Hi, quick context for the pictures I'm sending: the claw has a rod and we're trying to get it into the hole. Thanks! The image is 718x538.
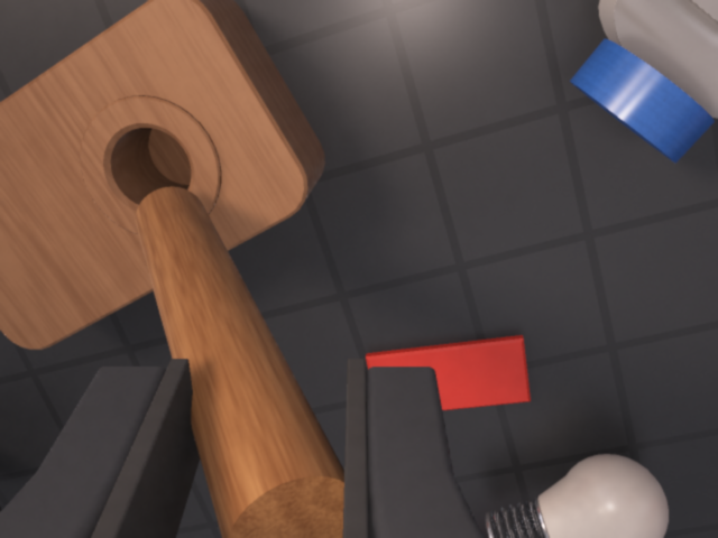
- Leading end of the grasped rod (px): (171, 219)
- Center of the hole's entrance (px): (148, 170)
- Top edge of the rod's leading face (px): (168, 186)
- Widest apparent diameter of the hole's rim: 87 px
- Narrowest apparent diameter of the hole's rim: 75 px
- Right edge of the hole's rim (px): (189, 171)
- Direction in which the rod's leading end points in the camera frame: [-0.37, -0.42, 0.83]
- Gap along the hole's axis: 4 mm
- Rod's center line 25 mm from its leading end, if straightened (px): (114, 267)
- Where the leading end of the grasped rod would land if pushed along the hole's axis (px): (178, 213)
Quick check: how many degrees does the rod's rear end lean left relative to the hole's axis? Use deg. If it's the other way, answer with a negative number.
-27.8
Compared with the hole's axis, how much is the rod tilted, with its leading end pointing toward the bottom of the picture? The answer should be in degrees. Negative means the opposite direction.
-5.1
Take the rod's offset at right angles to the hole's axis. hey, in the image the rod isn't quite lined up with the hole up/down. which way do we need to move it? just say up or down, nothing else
up
